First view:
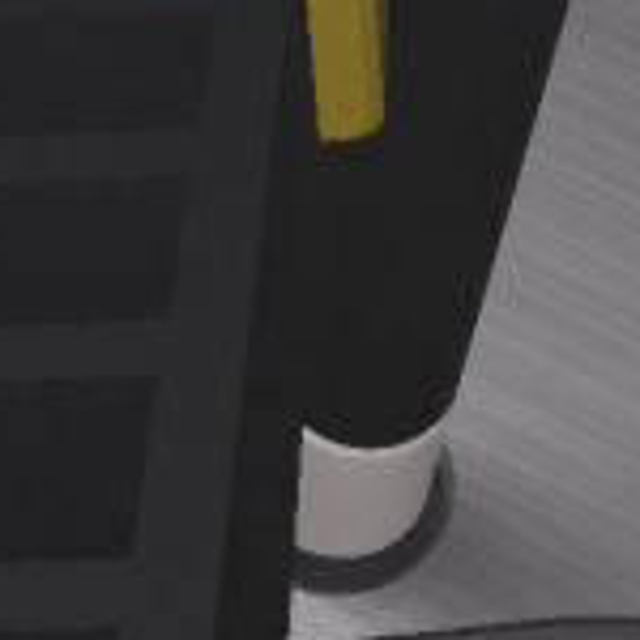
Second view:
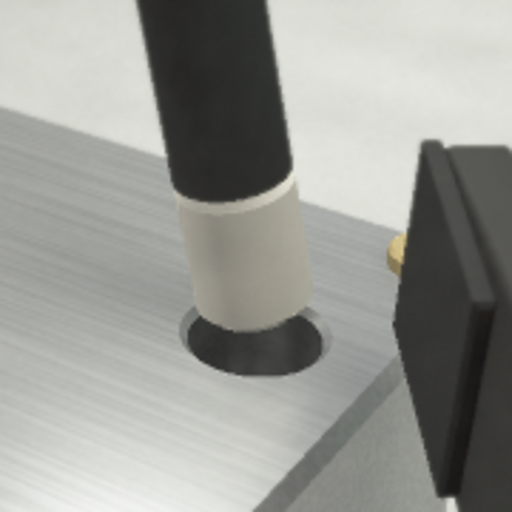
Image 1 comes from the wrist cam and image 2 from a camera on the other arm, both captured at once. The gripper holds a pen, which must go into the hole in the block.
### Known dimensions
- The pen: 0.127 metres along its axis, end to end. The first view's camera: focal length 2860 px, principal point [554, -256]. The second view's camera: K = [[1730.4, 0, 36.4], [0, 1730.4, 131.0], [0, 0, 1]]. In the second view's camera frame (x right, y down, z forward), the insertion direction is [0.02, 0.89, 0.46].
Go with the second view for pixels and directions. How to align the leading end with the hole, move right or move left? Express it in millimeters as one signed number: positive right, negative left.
0.0
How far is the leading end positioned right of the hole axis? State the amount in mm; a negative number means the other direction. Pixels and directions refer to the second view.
0.0
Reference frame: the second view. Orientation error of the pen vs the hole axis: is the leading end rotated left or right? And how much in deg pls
right, 11°
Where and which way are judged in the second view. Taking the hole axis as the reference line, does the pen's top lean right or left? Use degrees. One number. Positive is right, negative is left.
-11
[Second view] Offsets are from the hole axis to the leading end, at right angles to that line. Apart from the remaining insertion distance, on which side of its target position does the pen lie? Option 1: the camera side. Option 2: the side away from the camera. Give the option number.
2
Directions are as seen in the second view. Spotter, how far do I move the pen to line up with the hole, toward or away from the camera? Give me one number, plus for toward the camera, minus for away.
+0.8 mm
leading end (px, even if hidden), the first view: [337, 481]
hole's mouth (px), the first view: [341, 488]
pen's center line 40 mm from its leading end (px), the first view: [441, 46]
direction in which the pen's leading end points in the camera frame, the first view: [-0.17, 0.66, 0.73]
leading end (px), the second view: [256, 304]
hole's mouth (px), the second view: [255, 333]
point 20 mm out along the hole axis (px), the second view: [266, 117]
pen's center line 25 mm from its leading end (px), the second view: [206, 31]
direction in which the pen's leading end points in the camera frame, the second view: [0.21, 0.88, 0.43]
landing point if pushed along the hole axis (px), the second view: [255, 328]
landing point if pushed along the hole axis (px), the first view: [340, 501]
